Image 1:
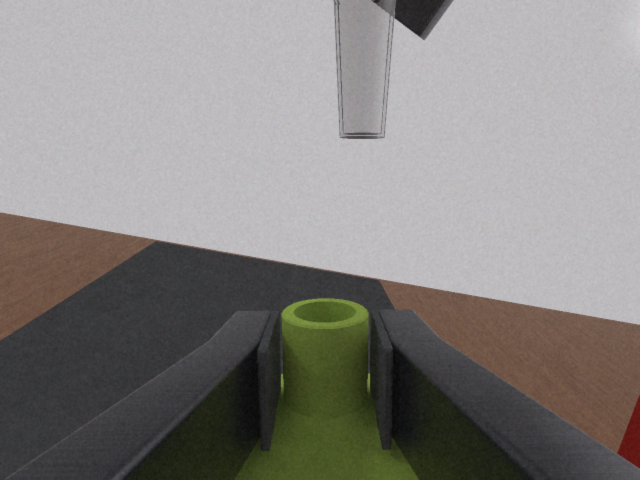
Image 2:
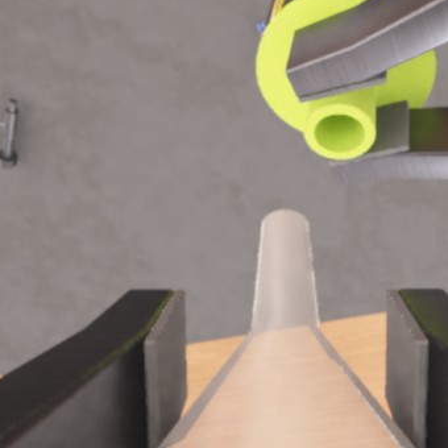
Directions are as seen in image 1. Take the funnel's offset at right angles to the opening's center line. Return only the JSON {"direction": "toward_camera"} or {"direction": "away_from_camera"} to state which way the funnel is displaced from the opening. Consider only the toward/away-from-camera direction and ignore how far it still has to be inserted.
{"direction": "away_from_camera"}
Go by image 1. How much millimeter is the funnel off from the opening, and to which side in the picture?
8 mm to the right
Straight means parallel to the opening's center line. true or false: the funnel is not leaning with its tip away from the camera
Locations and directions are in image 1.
false
